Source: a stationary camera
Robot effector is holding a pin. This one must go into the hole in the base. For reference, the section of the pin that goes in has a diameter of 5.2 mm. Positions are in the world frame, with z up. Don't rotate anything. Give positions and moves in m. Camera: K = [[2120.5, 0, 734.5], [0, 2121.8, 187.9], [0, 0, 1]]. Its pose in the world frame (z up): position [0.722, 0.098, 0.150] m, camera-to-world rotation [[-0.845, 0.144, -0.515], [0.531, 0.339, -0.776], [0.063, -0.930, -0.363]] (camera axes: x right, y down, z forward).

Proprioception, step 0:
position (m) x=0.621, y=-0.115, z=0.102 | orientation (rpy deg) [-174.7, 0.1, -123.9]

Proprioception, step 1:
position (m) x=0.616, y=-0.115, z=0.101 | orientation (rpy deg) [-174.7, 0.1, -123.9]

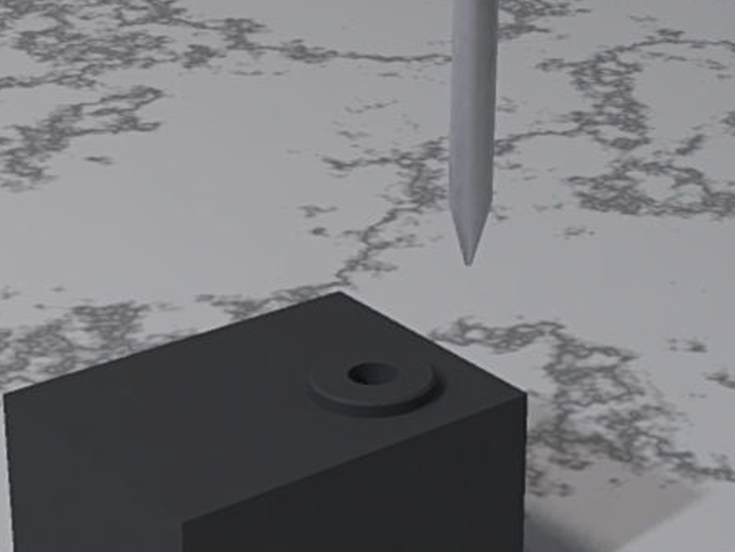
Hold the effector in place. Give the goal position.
x=0.616, y=-0.115, z=0.101
